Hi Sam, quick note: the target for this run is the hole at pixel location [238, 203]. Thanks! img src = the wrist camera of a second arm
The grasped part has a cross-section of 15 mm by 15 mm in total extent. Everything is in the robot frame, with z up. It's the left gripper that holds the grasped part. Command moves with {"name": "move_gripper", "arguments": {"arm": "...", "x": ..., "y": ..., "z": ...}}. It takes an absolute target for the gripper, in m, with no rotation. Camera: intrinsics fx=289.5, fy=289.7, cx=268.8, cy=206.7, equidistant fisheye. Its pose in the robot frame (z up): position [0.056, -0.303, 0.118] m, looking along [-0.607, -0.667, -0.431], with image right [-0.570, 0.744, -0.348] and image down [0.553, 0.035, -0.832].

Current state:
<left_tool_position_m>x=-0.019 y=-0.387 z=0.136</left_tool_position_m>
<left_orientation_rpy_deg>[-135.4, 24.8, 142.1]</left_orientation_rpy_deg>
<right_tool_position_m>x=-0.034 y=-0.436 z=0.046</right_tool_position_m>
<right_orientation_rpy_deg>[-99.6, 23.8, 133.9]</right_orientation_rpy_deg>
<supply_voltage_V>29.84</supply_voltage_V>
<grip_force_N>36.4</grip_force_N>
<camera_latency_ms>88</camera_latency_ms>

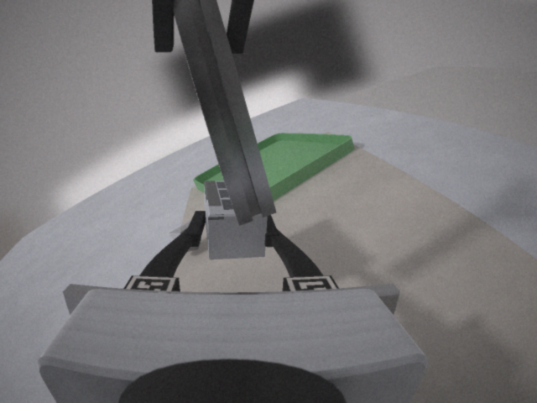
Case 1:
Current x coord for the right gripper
-0.034
